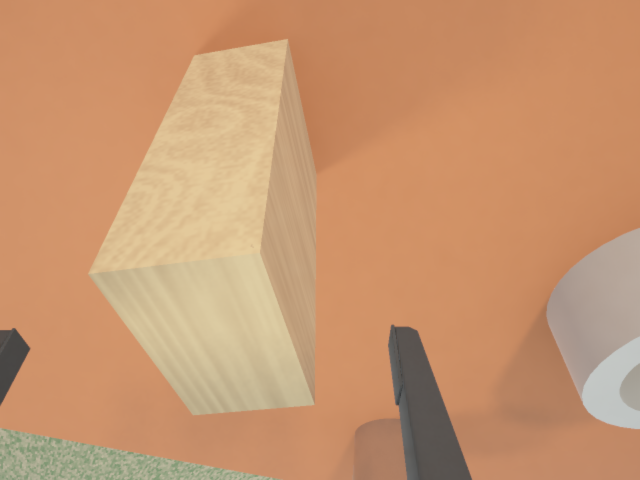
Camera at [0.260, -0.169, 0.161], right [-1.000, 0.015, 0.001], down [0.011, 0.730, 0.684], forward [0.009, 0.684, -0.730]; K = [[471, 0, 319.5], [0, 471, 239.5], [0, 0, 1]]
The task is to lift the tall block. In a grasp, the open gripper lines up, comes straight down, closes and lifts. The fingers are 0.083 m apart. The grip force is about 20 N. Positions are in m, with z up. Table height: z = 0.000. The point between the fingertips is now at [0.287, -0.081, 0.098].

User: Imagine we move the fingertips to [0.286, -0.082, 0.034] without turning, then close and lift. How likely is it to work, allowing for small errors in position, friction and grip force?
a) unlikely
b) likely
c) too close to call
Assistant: b

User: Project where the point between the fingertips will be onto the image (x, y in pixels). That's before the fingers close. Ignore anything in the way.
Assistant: [242, 170]

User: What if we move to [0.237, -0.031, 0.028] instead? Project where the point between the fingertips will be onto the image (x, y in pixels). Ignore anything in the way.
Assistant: [380, 264]

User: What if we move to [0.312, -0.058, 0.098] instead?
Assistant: [125, 389]
